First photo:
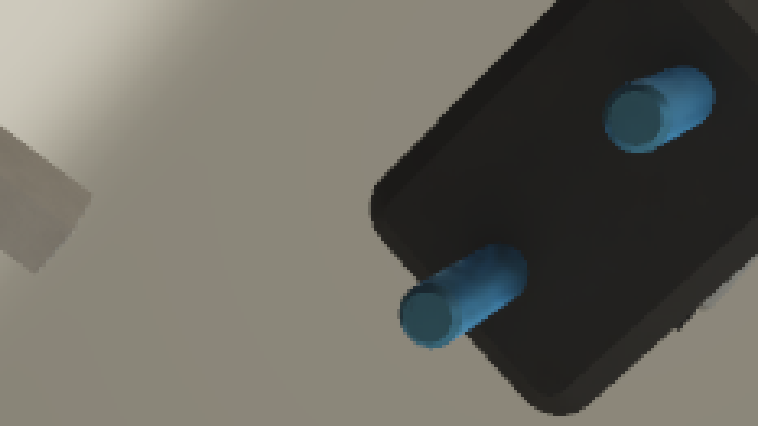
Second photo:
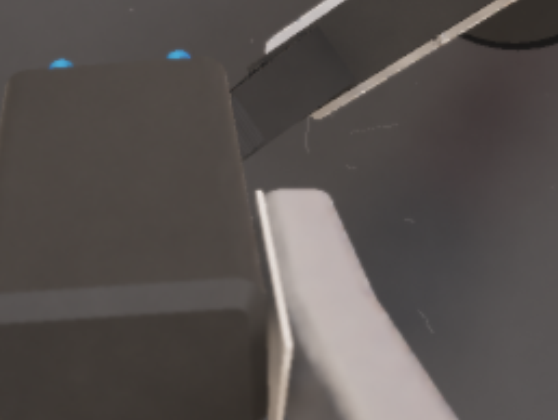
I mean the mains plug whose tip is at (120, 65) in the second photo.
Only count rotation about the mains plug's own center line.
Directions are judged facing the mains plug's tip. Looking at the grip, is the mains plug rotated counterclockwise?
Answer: No

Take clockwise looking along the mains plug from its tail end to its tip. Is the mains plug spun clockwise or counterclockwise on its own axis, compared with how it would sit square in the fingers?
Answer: Counterclockwise
